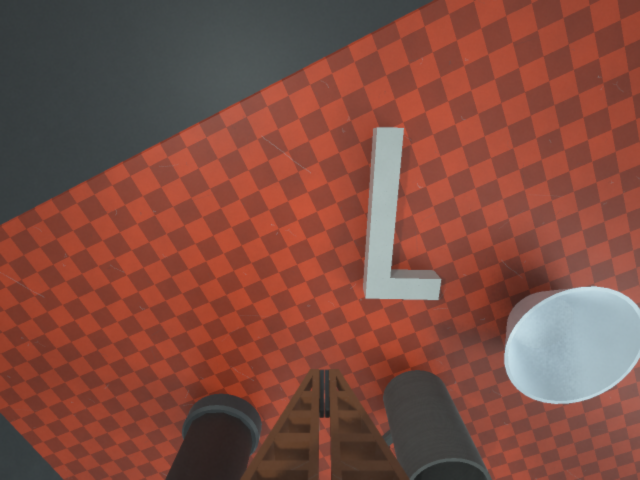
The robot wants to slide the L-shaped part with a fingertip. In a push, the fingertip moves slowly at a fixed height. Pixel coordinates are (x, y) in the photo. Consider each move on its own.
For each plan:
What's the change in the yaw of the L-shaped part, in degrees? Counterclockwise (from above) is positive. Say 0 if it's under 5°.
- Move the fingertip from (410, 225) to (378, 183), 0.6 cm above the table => 14
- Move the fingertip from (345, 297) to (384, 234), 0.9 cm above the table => 13
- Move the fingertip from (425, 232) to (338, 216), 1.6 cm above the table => 18
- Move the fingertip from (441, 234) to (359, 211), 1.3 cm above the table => 15
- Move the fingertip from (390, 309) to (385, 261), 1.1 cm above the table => 0
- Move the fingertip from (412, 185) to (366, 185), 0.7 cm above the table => 23
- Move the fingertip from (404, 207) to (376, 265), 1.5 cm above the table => 0
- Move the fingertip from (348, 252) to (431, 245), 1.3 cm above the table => 39
